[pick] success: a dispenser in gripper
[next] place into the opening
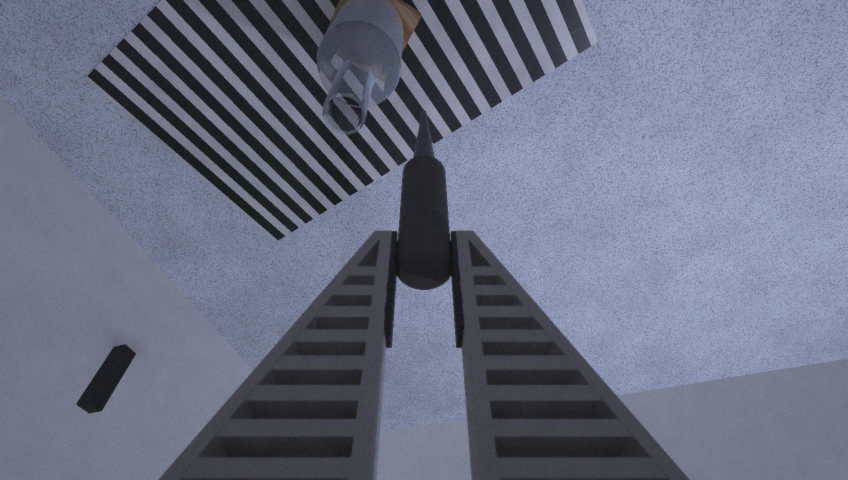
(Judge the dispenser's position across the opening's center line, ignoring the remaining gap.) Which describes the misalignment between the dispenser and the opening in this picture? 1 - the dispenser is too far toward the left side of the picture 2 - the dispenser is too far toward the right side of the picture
2

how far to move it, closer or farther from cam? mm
farther, 12.2 mm

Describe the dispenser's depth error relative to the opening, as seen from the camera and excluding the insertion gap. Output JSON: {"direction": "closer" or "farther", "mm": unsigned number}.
{"direction": "closer", "mm": 12.2}

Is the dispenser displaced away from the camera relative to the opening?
No
